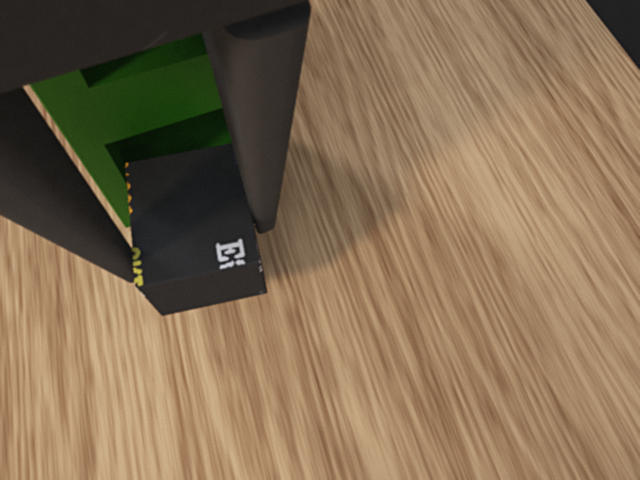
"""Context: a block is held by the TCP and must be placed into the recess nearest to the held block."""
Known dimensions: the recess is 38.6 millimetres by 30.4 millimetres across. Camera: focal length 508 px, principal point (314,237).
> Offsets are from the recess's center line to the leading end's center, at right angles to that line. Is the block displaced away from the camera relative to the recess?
Yes

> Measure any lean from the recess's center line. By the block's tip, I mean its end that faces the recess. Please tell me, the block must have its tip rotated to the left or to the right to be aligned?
To the left.

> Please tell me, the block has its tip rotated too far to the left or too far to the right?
Too far to the right.
